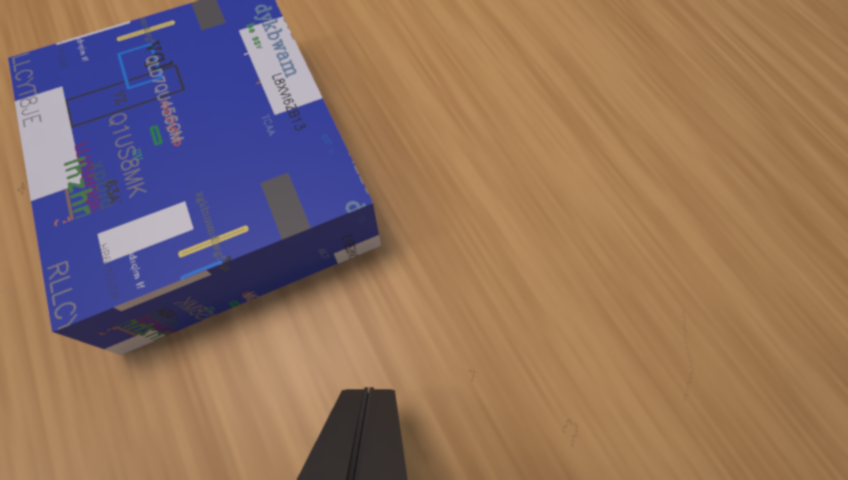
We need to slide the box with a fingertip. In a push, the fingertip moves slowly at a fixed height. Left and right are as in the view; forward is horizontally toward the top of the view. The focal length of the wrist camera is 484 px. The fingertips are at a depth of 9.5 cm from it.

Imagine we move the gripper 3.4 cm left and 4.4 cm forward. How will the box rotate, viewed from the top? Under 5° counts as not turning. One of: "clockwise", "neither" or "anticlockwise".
neither

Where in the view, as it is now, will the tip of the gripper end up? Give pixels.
(234, 201)

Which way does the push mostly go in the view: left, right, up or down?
up
